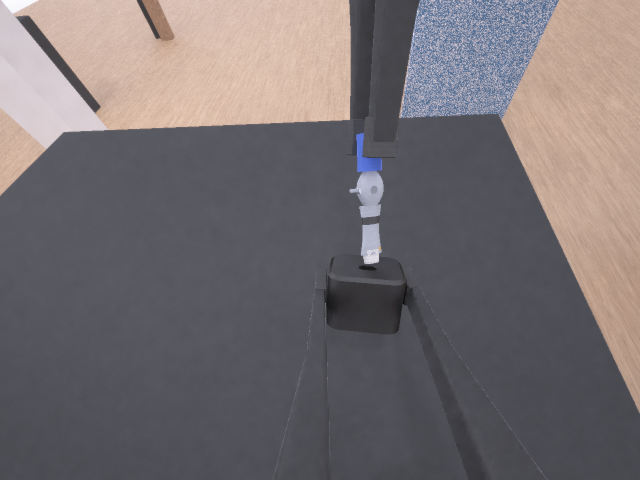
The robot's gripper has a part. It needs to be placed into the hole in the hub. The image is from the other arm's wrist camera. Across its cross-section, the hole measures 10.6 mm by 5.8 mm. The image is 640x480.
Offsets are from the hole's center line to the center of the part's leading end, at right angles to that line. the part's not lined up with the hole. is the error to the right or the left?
to the right

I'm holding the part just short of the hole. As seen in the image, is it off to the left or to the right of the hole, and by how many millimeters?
To the right, 1.9 mm

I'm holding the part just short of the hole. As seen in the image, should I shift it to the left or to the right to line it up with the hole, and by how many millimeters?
To the left, 1.9 mm

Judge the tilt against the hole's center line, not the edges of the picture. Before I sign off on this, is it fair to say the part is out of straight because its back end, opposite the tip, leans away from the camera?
Yes

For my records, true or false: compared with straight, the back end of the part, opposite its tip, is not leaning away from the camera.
False

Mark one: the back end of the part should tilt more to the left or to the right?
right

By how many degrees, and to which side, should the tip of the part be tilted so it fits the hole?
6° to the left

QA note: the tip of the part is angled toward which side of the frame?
Right

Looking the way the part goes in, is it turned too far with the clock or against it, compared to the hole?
Against it

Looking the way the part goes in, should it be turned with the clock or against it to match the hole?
With it
